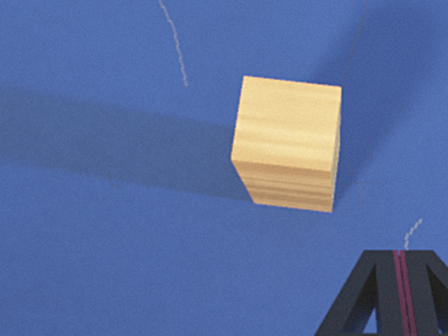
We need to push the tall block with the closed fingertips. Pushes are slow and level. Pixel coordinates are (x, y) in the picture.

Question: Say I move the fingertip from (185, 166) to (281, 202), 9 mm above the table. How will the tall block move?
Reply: It slides, and turns counterclockwise by about 50° (seen from above).
